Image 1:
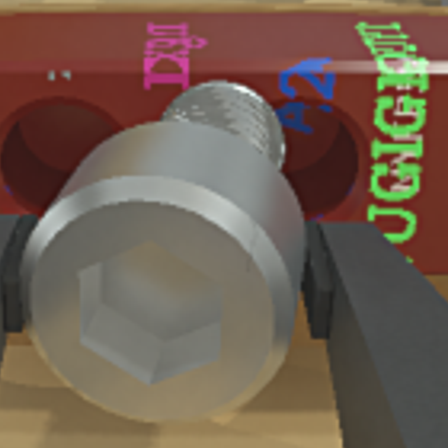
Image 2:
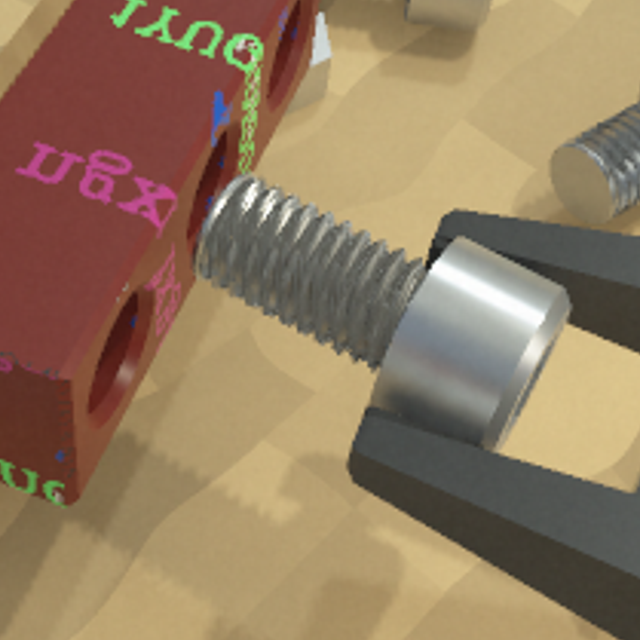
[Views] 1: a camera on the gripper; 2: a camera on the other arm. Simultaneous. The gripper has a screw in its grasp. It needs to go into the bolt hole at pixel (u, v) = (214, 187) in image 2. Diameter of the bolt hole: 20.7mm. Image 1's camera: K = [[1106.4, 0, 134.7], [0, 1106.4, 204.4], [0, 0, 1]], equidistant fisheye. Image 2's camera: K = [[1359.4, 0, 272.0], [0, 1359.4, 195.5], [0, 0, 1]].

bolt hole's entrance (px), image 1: x=296, y=169
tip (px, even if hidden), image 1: x=221, y=140
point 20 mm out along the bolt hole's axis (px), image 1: x=310, y=220
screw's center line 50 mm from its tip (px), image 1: x=159, y=293
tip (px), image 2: x=221, y=223
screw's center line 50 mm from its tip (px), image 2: x=499, y=368
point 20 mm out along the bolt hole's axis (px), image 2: x=323, y=224
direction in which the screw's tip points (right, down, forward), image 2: [-0.86, -0.44, 0.28]
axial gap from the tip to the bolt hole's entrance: 6.0 mm
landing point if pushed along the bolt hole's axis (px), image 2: x=187, y=212
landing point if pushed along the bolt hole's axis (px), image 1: x=220, y=127

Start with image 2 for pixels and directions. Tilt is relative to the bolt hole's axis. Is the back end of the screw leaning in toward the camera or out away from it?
toward

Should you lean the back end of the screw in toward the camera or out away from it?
away

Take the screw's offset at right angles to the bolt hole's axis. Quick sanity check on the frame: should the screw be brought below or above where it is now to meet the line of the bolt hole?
Above

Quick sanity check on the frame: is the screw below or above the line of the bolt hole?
Below

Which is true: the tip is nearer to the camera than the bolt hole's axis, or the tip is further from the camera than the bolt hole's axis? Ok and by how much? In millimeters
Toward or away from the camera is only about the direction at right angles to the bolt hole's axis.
nearer, 13.3 mm

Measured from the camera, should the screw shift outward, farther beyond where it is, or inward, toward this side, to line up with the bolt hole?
Outward

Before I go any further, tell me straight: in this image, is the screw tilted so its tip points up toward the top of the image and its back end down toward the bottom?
Yes

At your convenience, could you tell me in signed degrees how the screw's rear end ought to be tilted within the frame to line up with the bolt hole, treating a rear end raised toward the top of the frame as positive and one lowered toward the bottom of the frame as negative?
+8°

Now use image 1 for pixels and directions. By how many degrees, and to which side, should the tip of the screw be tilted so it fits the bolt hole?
10° to the left
